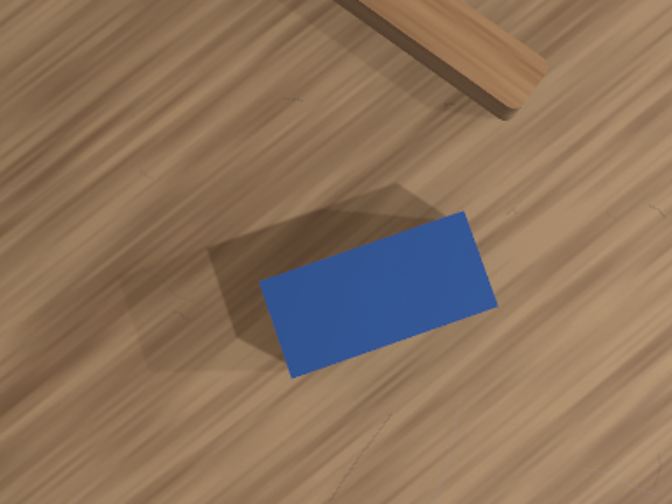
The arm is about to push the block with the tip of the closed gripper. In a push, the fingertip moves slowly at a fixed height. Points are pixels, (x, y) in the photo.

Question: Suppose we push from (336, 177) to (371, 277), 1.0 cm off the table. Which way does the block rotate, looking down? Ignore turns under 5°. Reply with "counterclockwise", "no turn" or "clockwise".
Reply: no turn
